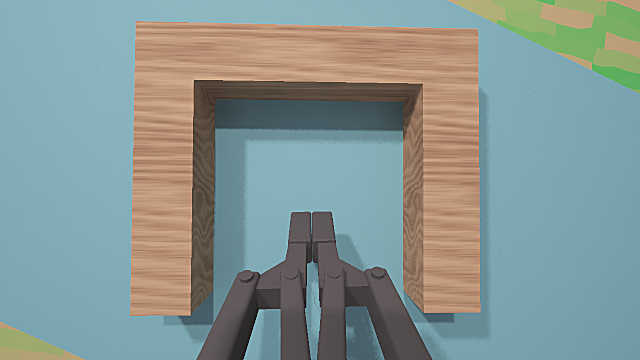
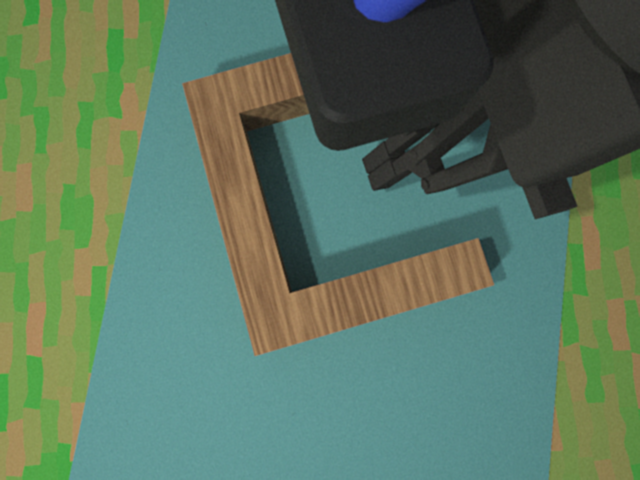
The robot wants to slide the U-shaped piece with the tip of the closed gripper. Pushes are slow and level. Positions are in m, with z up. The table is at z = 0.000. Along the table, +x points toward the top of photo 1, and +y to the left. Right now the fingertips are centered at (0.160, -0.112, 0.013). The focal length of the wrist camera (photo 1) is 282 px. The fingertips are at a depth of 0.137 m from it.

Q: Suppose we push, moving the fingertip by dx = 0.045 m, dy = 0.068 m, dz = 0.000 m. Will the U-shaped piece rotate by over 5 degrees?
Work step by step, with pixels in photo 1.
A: The push goes from (311, 222) to (170, 127).
In photo 1, it goes mostly left.
The center of mass is at (309, 140).
The push's line passes below the center of mass.
Pushing left, below the center of mass, turns it clockwise.
Answer: Yes.
